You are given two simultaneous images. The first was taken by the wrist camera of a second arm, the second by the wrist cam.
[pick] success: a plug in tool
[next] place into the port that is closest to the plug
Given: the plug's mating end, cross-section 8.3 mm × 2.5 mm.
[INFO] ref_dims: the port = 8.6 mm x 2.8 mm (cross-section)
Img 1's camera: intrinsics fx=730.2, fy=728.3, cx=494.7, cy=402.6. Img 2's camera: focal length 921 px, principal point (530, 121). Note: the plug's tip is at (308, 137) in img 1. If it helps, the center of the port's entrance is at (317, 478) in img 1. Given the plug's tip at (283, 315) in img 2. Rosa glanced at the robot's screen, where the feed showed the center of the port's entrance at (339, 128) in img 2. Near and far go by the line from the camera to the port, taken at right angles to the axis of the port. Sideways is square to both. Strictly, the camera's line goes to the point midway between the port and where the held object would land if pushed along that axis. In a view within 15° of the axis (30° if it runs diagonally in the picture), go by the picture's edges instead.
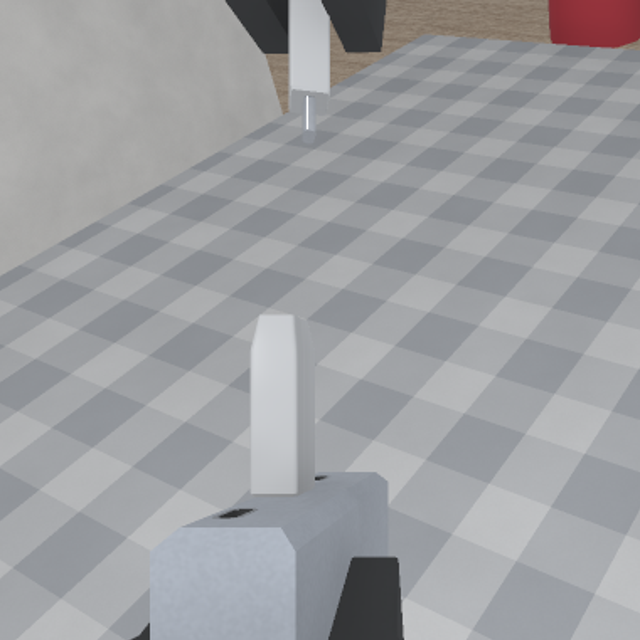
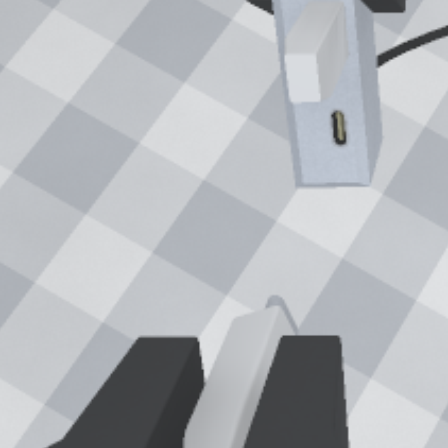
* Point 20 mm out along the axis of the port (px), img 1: (317, 380)
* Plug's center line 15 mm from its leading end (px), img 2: (261, 377)
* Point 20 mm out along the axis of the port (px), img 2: (324, 167)
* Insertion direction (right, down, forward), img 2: [-0.04, -0.40, 0.92]
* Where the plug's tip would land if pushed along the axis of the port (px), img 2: (348, 132)
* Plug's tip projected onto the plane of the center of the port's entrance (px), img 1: (309, 477)
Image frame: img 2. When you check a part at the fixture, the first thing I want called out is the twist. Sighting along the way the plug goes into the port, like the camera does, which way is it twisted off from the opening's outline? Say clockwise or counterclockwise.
counterclockwise
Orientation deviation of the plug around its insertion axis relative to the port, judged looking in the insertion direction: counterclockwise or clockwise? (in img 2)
counterclockwise
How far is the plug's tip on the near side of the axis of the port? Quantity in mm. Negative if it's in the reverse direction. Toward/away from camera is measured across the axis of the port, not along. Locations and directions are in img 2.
-0.3
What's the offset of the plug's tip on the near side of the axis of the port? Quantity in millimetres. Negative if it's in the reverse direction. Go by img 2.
-0.3
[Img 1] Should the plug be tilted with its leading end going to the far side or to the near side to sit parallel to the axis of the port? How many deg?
0°
